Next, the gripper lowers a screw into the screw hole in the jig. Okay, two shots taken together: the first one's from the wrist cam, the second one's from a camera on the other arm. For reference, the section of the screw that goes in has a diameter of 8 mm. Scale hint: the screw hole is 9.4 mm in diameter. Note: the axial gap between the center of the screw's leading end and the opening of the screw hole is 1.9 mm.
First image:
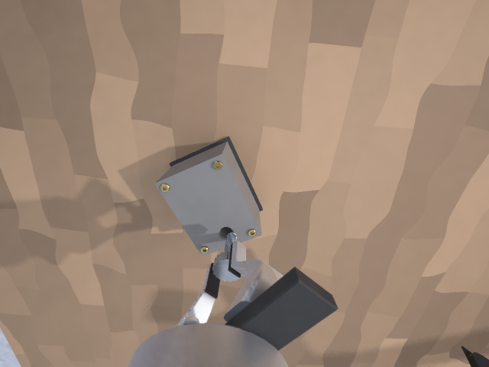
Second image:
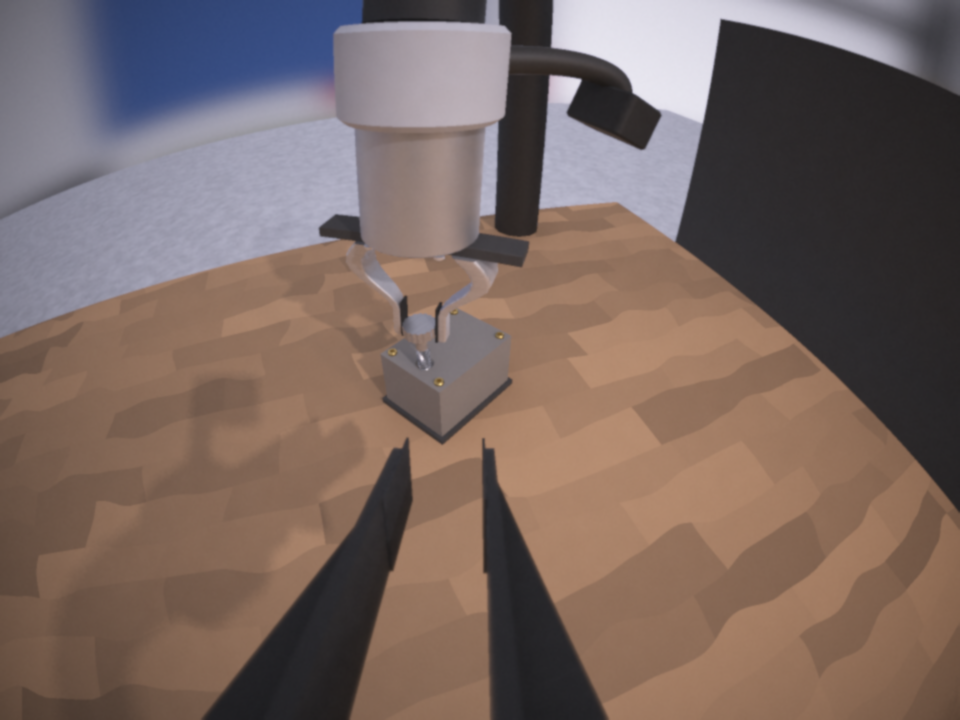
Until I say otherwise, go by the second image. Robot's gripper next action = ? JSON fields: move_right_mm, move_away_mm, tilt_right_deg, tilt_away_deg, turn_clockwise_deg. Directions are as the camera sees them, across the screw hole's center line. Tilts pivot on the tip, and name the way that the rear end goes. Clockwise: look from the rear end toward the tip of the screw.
{"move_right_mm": 0.0, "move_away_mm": 4.6, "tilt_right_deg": 3, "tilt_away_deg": 1, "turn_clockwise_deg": 0}
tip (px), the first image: (231,236)
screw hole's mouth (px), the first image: (226,233)
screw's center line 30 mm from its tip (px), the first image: (228,268)
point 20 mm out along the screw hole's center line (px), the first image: (223,251)
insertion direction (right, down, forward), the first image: [0.01, -0.39, 0.92]
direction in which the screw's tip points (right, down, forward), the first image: [0.01, -0.43, 0.90]
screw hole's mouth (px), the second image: (424,363)
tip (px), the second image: (424,365)
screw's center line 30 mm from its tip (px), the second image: (419,326)
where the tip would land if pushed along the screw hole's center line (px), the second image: (425,368)
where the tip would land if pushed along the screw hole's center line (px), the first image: (231,234)
